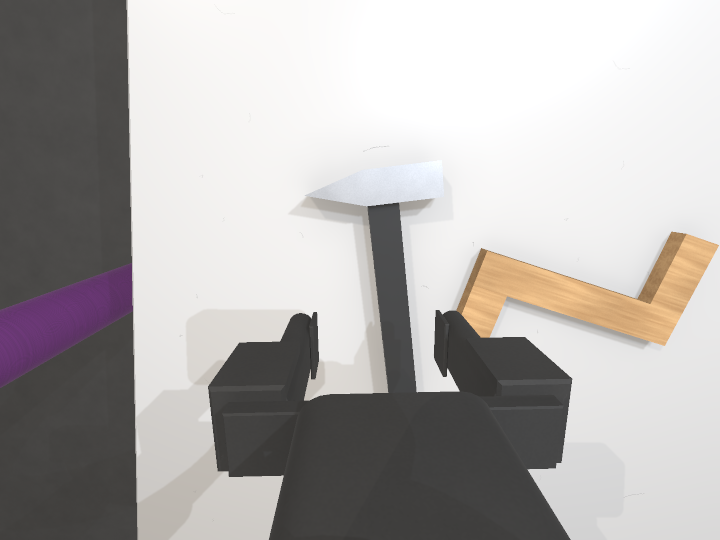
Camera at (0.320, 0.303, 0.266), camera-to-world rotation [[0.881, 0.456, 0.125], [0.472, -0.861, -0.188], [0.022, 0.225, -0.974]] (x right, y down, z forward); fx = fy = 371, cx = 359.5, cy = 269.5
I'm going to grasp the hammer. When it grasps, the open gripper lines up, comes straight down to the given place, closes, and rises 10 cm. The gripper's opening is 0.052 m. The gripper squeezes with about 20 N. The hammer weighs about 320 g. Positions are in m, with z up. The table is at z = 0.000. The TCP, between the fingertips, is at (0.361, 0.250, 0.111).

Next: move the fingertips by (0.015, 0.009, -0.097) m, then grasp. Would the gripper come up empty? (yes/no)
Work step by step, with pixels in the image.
Open fingertips: (355, 280) and (429, 278)
Their height above the table: 0.014 m
Way in: clear.
The fingers overlap it by 0.003 m from their tips.
Width at the pads: 0.022 m
Once gripped, the pads press on it head-on.
Weight: about 320 g
Center of mass: (386, 198), 0.056 m horizontally from the middle of where it's gripped
The pads can hold that.
Answer: no
